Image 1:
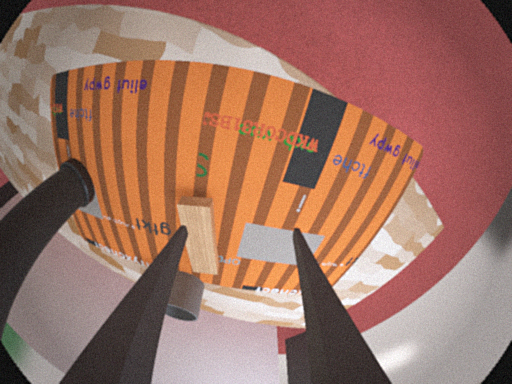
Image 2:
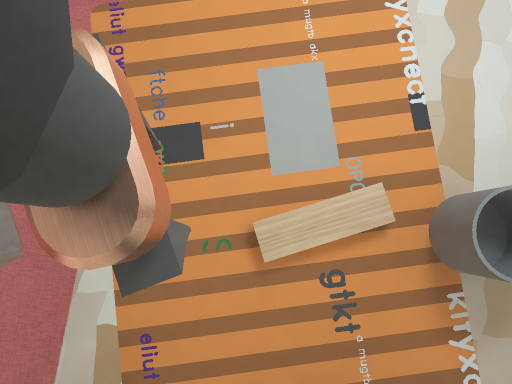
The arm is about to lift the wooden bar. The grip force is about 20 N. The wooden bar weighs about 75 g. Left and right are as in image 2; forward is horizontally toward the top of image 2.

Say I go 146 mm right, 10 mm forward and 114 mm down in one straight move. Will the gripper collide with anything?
Yes
